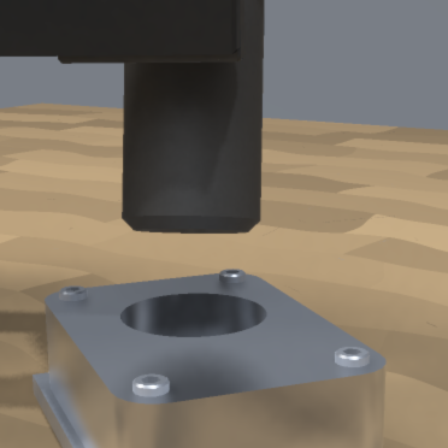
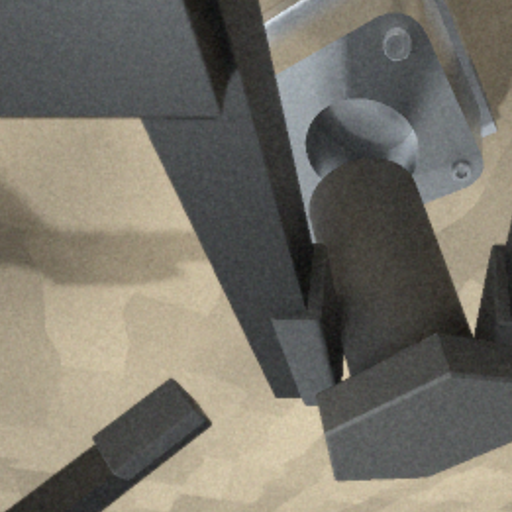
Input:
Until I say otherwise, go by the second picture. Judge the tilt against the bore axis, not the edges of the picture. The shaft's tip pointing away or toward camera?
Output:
away

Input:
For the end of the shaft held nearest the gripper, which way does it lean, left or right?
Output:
right

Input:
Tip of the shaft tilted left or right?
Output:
Left
